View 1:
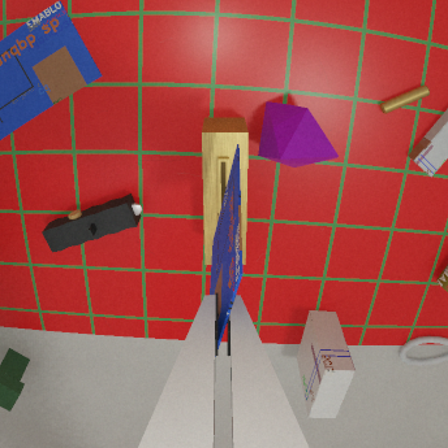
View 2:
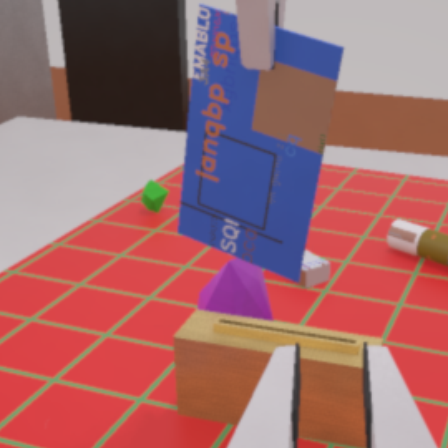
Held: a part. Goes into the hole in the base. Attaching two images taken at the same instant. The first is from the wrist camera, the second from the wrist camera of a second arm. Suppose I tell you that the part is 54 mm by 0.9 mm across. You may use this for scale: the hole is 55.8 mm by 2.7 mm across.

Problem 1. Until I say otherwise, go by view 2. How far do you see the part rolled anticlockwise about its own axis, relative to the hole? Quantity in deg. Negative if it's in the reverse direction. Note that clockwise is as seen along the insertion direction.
-12
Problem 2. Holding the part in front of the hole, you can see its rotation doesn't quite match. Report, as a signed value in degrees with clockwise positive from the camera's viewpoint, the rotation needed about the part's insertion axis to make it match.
-12 degrees
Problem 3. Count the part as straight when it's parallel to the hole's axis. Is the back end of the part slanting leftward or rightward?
It slants rightward.
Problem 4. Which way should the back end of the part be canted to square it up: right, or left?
It should be canted left.
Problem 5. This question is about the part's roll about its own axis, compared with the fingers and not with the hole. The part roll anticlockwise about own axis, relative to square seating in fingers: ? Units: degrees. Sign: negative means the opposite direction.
-12
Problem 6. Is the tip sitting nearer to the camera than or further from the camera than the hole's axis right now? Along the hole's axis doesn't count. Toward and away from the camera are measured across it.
Further
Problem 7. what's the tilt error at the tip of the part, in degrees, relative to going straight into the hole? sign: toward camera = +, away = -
-4°
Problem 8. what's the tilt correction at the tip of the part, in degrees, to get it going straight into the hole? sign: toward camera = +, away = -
+4°
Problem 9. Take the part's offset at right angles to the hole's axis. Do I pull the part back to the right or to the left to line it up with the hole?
right
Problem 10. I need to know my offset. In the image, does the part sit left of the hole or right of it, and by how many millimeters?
Left of it, 19.1 mm
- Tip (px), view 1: (225, 195)
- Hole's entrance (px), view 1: (223, 210)
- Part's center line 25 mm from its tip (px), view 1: (224, 226)
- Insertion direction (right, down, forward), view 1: [0.00, -0.52, 0.86]
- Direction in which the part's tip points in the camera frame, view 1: [0.02, -0.64, 0.77]
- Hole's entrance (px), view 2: (286, 331)
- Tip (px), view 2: (236, 257)
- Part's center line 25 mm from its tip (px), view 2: (245, 197)
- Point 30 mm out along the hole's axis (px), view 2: (287, 261)
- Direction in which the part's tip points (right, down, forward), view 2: [-0.19, 0.85, 0.50]
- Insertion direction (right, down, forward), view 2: [-0.04, 0.89, 0.46]
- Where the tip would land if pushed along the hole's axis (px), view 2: (237, 322)
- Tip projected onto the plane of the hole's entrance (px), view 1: (224, 175)
